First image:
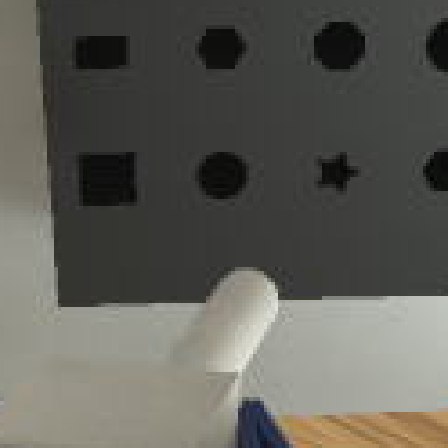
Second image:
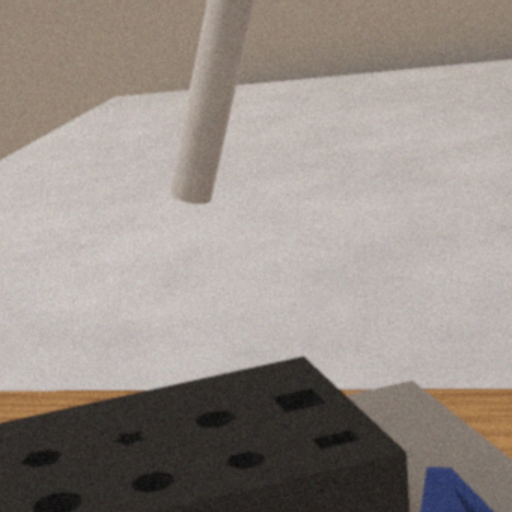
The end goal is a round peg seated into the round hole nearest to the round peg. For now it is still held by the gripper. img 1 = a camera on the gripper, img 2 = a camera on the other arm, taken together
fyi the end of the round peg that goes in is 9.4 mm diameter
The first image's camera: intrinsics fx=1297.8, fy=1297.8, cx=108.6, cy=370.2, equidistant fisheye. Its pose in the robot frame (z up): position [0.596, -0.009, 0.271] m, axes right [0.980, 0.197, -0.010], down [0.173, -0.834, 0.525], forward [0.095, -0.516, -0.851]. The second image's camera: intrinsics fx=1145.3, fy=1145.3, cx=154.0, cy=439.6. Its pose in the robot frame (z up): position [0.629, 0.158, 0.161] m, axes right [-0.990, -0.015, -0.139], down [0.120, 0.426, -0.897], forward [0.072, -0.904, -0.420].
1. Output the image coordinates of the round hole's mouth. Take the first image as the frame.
(222, 175)
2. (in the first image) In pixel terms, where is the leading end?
(247, 299)
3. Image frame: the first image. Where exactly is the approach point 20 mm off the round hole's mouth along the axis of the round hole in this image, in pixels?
(230, 220)
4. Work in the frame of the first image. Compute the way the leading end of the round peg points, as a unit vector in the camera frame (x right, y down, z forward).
[0.30, -0.35, 0.89]
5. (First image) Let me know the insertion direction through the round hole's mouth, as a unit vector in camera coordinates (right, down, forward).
[0.01, -0.52, 0.85]
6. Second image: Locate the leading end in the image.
(190, 195)
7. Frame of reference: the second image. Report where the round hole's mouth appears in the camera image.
(215, 419)
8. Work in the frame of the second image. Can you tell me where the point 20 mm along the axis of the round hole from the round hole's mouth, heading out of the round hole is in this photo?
(205, 343)
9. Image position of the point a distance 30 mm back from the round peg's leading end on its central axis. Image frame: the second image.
(218, 59)
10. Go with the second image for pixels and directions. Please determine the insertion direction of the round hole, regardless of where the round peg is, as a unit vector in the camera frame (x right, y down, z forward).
[0.14, 0.90, 0.42]
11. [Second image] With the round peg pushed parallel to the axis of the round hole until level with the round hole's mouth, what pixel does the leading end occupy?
(219, 425)
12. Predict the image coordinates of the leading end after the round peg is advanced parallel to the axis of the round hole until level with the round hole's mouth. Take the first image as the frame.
(222, 156)
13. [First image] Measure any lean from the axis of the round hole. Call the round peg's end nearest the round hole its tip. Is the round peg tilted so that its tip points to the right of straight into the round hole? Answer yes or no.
yes
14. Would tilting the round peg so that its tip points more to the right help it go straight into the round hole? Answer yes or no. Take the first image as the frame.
no
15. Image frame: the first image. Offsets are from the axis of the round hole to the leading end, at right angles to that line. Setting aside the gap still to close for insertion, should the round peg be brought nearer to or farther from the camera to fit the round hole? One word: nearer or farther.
farther
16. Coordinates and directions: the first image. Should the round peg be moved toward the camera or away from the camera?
away from the camera
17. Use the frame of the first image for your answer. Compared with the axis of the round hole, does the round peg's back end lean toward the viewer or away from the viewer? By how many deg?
toward, 13°
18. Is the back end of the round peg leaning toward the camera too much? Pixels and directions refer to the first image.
Yes
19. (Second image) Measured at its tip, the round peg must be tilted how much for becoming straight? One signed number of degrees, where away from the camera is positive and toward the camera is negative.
-7°
